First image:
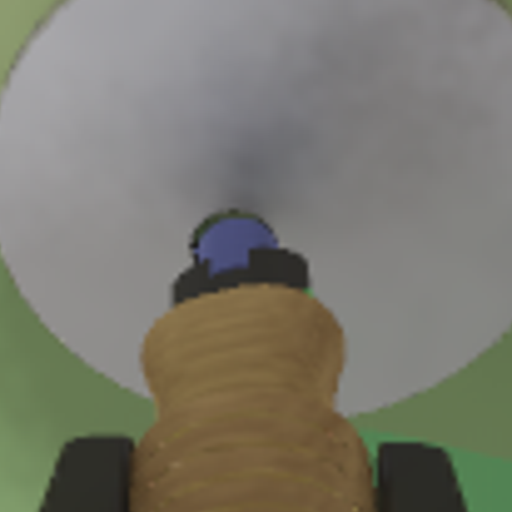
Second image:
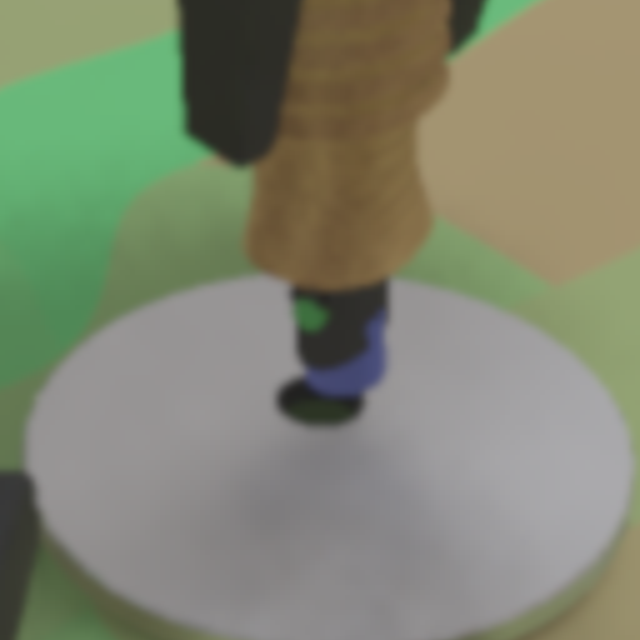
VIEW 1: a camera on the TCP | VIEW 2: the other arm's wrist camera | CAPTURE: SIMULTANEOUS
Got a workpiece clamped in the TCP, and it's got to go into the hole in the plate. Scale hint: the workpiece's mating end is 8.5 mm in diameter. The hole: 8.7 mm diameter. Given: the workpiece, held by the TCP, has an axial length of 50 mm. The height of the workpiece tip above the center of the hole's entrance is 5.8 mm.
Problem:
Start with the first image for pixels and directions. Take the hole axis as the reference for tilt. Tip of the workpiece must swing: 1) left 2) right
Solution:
2
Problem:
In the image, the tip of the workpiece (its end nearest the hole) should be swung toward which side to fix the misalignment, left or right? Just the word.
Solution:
right
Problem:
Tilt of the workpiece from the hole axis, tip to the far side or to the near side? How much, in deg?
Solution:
near side, 3 deg
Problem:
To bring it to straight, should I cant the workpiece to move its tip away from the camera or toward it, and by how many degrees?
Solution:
Tip away from the camera, 3°
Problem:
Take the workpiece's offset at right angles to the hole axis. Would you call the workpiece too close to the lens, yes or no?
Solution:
Yes
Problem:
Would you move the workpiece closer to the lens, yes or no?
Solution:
No
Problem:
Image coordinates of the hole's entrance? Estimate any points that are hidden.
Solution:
[234, 246]
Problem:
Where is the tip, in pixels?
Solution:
[237, 249]
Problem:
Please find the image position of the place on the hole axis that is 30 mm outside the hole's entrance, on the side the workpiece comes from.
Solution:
[227, 426]
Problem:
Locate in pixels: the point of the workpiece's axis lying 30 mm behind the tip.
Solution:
[248, 449]
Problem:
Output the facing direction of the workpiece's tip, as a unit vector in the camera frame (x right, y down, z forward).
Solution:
[-0.02, -0.71, 0.70]
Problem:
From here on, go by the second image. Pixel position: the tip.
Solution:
[345, 372]
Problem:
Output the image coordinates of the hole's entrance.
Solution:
[320, 400]
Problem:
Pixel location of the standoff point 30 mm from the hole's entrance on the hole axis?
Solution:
[329, 150]
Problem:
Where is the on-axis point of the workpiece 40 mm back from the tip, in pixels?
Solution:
[328, 20]
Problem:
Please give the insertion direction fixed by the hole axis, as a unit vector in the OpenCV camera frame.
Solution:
[-0.06, 0.76, 0.65]
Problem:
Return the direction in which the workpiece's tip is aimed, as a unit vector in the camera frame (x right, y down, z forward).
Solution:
[0.01, 0.76, 0.65]
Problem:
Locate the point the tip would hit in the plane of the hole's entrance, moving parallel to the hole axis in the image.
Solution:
[343, 417]
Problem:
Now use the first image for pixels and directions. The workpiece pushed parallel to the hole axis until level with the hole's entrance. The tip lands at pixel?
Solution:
[238, 218]
